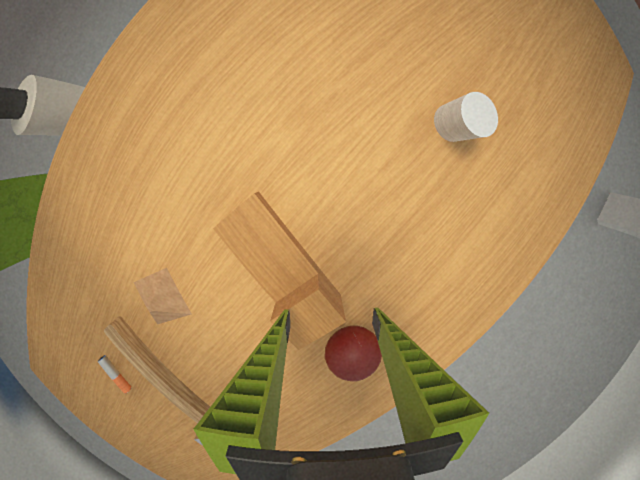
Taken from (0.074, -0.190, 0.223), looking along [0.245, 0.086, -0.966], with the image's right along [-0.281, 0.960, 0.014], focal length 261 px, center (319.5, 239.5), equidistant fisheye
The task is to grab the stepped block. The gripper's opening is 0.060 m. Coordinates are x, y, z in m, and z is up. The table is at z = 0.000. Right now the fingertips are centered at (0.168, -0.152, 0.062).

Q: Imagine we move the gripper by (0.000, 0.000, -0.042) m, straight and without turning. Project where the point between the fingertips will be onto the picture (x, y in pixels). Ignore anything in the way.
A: (329, 291)

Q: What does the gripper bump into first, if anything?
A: The stepped block
